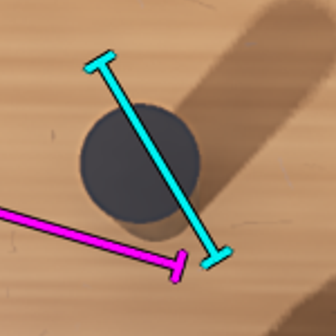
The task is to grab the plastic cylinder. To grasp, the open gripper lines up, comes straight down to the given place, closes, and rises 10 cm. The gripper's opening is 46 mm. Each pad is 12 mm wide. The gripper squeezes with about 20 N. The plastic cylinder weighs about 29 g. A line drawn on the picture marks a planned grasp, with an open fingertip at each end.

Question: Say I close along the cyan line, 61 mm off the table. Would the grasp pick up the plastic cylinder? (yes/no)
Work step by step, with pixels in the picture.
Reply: Open fingertips: (99, 62) and (216, 257)
Way in: clear.
The fingers overlap it by 24 mm from their tips.
Width at the pads: 22 mm
Once gripped, the pads press on it head-on.
Weight: about 29 g
Center of mass: (148, 183), 4 mm horizontally from the middle of where it's gripped
The pads can hold that.
Answer: yes
